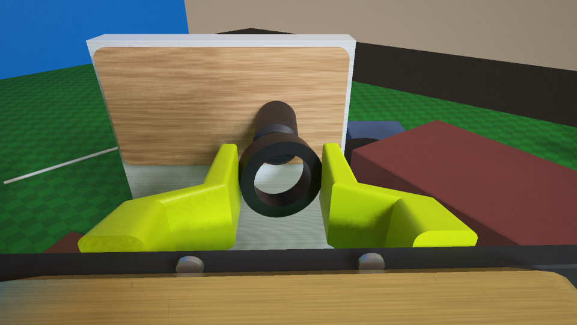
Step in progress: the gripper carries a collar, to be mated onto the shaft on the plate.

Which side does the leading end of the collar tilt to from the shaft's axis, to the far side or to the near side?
far side

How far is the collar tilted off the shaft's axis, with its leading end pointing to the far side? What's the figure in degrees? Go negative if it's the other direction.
5

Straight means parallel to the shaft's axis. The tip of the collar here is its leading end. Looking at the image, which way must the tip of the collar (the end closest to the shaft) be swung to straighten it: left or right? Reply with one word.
right

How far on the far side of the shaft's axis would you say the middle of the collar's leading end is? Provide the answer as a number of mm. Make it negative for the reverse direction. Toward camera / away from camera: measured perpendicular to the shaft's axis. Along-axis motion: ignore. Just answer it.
6

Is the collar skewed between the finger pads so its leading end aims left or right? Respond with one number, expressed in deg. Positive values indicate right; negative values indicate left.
-14
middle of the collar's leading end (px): [277, 169]
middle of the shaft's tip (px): [276, 147]
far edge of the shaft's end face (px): [275, 163]
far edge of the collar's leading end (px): [277, 203]
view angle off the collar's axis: 30°
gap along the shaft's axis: 5 mm
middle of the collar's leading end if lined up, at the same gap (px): [275, 155]
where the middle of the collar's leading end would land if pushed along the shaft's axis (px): [277, 162]
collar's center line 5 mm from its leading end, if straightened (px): [276, 177]
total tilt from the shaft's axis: 15°
